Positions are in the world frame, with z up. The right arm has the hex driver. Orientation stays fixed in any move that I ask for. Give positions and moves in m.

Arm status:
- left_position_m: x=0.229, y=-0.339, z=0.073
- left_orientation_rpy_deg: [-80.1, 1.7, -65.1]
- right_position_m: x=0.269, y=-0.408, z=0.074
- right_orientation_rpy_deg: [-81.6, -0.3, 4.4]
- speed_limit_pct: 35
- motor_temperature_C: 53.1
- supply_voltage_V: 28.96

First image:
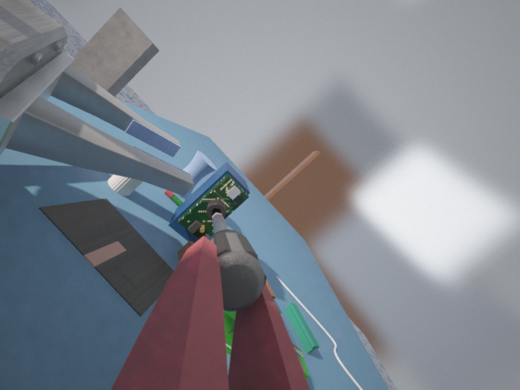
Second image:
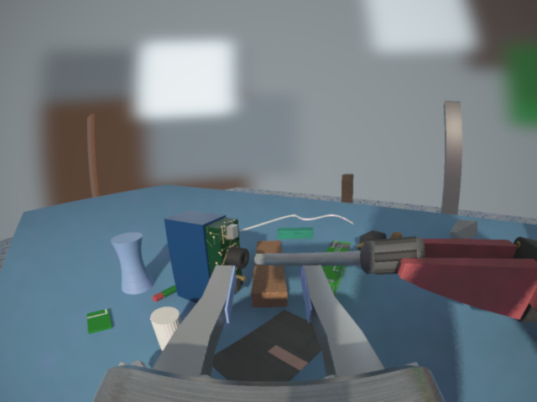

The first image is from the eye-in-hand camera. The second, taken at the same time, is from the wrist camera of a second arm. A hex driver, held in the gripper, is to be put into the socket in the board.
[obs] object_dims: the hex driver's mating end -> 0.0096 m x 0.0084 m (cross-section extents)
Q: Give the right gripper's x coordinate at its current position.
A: 0.269 m
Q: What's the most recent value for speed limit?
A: 35%
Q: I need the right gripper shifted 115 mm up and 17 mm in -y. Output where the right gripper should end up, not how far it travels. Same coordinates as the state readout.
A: x=0.269, y=-0.425, z=0.189
